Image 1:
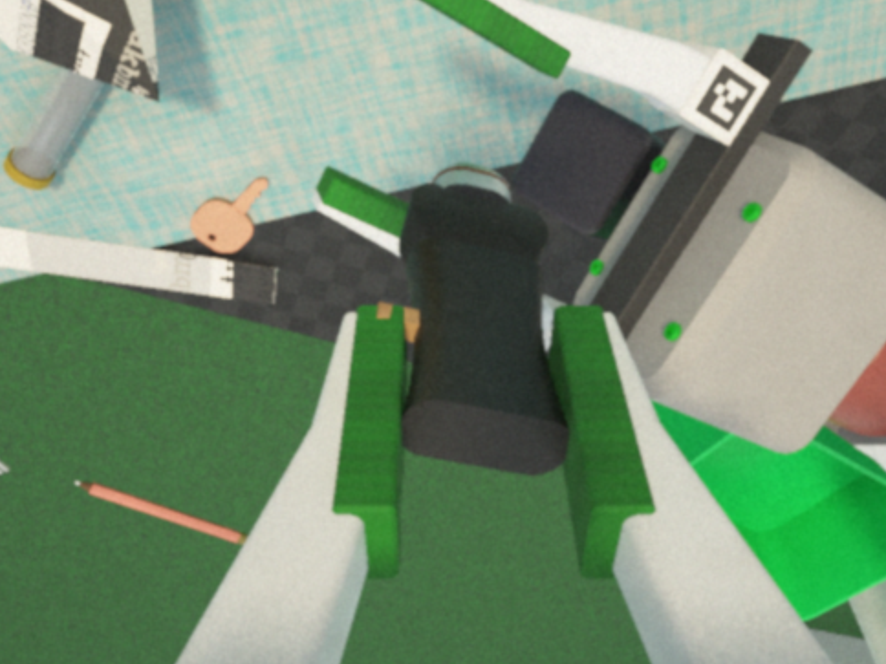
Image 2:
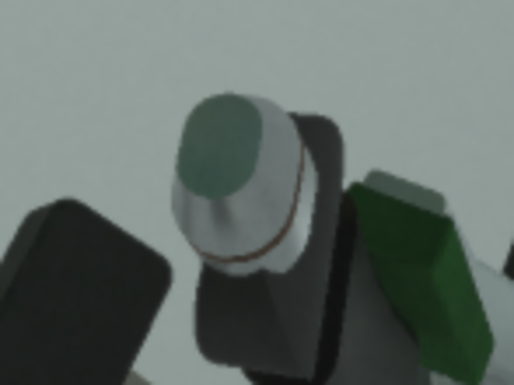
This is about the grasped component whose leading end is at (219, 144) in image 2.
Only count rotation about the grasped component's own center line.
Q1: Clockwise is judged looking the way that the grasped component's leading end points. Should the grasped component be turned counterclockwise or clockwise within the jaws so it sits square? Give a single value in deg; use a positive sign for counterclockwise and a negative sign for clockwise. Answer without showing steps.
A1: 15
